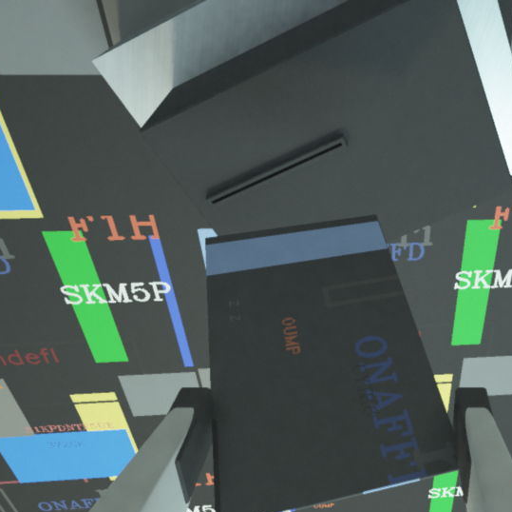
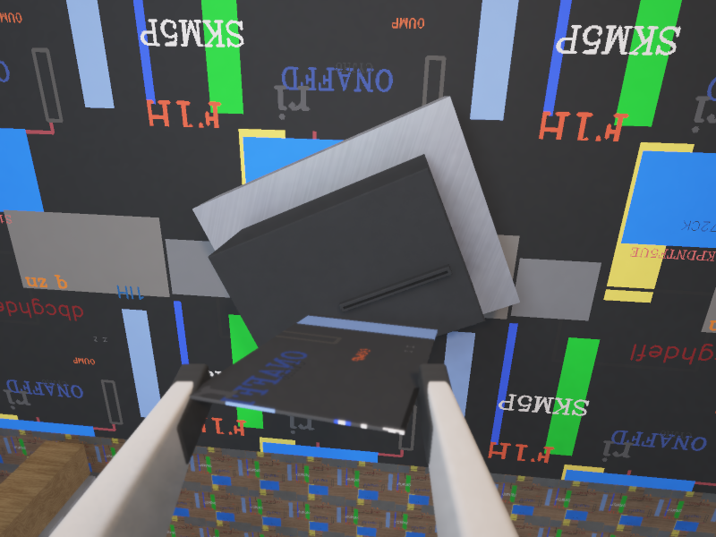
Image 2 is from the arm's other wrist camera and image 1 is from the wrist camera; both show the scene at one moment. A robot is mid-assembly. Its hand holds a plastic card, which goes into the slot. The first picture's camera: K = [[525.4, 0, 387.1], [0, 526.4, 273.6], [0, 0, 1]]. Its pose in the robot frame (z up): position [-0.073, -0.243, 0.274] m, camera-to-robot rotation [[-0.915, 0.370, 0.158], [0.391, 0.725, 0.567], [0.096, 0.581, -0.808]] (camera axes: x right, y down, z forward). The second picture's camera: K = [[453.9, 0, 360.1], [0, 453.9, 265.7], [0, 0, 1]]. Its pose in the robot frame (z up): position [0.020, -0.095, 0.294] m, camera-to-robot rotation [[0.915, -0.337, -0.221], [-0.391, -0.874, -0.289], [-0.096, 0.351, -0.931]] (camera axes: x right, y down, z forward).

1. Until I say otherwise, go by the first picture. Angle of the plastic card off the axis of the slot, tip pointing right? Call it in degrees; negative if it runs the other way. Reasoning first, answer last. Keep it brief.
Tip at (293, 226)
50 mm back along its center line: (319, 356)
If it were straight, that would be at (283, 332)
The difference has a component of 41.0 px right
At about 4.06 px/mm, that's 41.0 / 4.06 = 10.1 mm
Its back end leans asin(10.1 / 50) = 12° that way, so its tip points left
=> -12
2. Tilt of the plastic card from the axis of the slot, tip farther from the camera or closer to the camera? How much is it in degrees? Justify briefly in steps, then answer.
Tip at (293, 226)
50 mm back along its center line: (319, 356)
If it were straight, that would be at (283, 332)
The difference has a component of 26.0 px farther from the camera
At about 2.99 px/mm, that's 26.0 / 2.99 = 8.7 mm
Its back end leans asin(8.7 / 50) = 10° that way, so its tip points closer to the camera
=> Closer, 10°
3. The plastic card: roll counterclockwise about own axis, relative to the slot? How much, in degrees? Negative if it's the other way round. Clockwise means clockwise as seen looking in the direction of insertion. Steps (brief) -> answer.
Across its tip, its midline runs from (209, 237) to (372, 215)
Matched to the slot, that would run from (223, 259) to (366, 191)
So it's rolled about 23° clockwise
=> -23
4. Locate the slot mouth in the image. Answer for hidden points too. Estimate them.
(275, 174)
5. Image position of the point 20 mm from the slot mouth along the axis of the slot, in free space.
(271, 199)
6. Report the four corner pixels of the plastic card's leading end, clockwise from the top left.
(209, 236), (372, 214), (372, 216), (210, 238)
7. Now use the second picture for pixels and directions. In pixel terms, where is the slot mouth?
(394, 290)
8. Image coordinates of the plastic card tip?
(372, 321)
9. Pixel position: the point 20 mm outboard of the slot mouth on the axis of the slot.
(392, 308)
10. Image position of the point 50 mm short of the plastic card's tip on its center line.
(335, 361)
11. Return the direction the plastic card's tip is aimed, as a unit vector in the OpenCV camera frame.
[0.25, -0.13, 0.96]
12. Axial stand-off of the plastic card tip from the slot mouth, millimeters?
36.2 mm
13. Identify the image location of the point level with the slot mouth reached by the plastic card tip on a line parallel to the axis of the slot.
(377, 286)
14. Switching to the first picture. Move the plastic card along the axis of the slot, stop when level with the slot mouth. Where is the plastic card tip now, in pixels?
(298, 176)
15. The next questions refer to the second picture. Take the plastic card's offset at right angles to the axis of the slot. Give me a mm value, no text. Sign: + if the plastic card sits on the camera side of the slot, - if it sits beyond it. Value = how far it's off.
0.9
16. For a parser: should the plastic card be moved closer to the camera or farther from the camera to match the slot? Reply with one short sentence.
It should be moved farther from the camera.
